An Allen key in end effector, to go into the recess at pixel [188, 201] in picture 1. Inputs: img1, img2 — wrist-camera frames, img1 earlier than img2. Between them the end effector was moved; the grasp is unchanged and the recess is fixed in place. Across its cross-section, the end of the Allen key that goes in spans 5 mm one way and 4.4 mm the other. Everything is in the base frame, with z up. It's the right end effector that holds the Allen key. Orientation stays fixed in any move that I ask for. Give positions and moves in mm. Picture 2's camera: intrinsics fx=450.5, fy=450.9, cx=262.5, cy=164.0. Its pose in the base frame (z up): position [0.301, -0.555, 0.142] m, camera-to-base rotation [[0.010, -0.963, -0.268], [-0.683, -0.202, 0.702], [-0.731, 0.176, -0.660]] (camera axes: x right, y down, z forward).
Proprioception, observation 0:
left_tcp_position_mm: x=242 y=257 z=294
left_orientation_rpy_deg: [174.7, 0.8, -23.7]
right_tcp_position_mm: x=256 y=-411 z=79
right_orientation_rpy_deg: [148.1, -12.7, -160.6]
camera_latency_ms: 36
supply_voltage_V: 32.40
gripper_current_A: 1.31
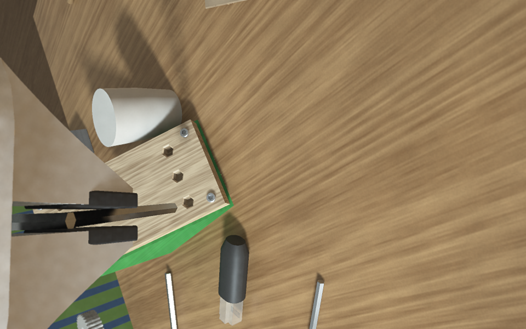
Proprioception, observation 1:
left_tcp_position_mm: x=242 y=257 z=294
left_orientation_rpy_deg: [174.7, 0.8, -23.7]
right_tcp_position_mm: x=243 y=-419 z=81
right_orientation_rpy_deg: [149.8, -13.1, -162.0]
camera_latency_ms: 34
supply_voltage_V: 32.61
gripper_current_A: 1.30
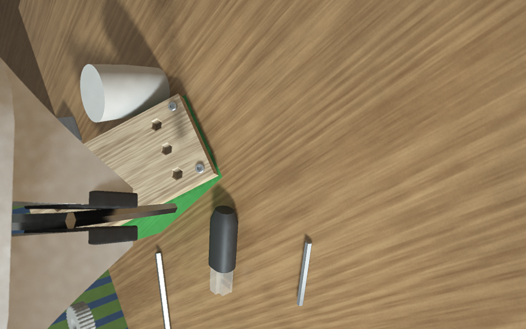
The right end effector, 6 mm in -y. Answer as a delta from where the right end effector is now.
x=0 y=-6 z=0
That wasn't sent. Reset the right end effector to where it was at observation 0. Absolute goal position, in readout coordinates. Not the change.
x=256 y=-411 z=79
